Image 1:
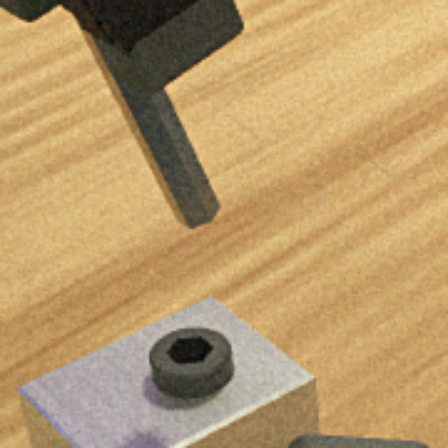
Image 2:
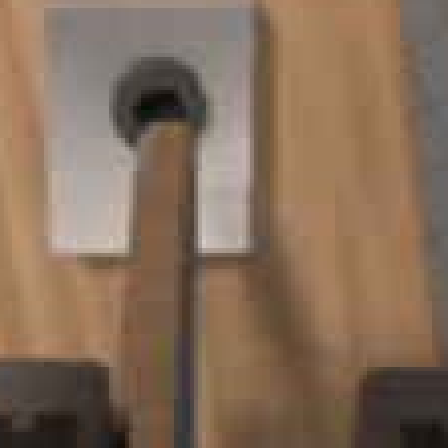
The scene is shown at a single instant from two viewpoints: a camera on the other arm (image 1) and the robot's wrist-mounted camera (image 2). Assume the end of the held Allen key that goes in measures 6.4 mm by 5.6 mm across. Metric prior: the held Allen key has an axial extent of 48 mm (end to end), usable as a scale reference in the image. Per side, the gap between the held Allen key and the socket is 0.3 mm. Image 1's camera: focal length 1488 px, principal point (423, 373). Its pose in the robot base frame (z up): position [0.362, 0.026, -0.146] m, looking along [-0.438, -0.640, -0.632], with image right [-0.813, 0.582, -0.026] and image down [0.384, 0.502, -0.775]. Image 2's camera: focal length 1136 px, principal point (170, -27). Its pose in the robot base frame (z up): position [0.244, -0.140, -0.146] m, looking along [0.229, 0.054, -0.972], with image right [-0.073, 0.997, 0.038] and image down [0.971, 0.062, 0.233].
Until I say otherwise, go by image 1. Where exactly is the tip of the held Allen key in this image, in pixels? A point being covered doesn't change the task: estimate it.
(200, 215)
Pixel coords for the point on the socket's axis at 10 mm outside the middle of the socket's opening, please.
(181, 294)
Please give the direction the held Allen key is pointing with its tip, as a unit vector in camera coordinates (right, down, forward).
[0.26, 0.67, 0.69]
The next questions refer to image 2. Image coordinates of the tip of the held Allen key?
(167, 142)
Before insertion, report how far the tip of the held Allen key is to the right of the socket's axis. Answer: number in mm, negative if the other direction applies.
1
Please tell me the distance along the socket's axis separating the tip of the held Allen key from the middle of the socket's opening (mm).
21
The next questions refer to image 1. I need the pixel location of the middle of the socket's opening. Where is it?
(189, 350)
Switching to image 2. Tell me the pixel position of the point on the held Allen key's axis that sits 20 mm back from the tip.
(160, 278)
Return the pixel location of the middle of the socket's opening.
(159, 113)
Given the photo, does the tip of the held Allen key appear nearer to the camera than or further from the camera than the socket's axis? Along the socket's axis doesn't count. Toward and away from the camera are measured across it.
Nearer
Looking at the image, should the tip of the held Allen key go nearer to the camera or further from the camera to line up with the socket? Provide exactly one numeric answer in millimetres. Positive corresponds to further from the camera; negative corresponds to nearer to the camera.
5
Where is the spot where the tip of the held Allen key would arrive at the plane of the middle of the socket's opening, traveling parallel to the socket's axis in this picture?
(161, 77)
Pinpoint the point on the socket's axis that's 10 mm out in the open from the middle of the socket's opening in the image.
(162, 143)
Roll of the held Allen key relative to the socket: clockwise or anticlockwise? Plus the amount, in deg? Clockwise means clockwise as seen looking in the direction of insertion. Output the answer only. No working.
0°
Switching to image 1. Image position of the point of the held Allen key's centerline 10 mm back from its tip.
(172, 159)
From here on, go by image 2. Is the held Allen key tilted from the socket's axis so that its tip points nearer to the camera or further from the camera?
Nearer
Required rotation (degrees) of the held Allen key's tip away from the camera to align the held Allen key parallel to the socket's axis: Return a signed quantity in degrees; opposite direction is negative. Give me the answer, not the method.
14
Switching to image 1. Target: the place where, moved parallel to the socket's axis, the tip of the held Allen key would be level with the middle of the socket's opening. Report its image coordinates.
(217, 338)
